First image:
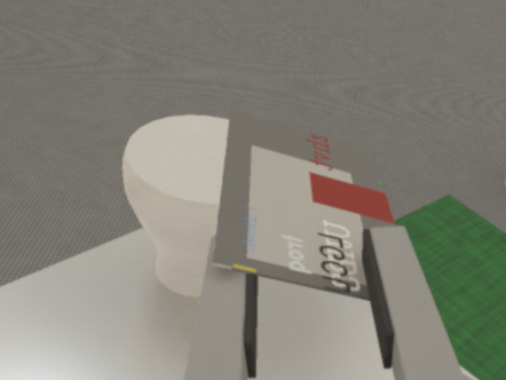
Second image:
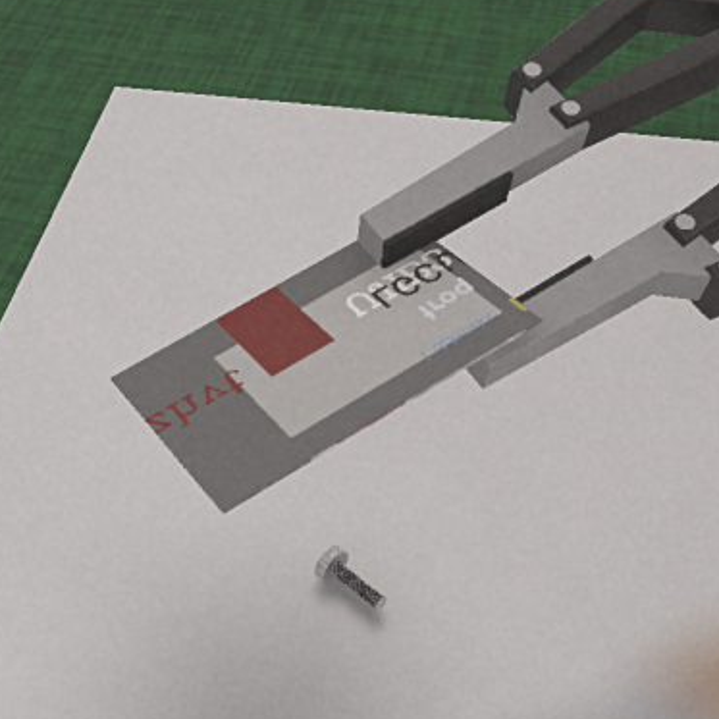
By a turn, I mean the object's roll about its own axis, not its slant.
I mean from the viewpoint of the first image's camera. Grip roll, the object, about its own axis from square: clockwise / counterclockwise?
Clockwise

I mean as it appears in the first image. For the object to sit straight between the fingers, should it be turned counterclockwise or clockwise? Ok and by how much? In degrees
Counterclockwise, 21°
